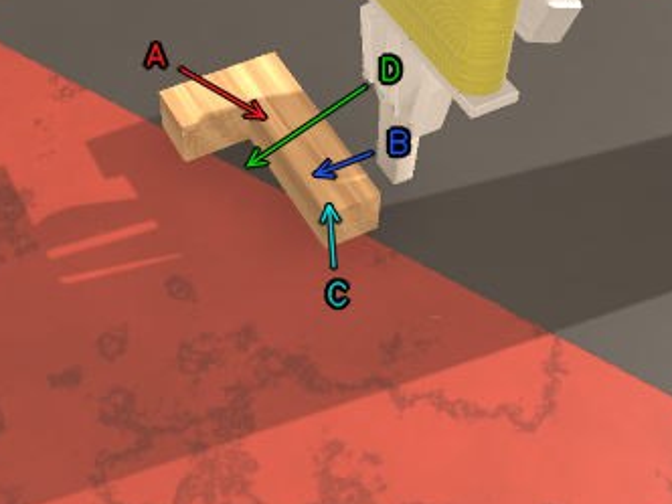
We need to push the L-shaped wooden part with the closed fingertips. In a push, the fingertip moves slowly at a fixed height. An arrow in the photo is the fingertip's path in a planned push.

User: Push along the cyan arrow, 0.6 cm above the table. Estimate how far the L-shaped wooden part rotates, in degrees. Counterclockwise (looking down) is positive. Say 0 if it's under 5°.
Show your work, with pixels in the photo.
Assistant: The push goes from (333, 267) to (328, 205).
In the photo, it goes mostly up.
The center of mass is at (274, 137). Projected to the push's height, it's at (274, 147).
The push's line passes right of the center of mass.
Pushing up, right of the center of mass, turns it counterclockwise.
Answer: 9
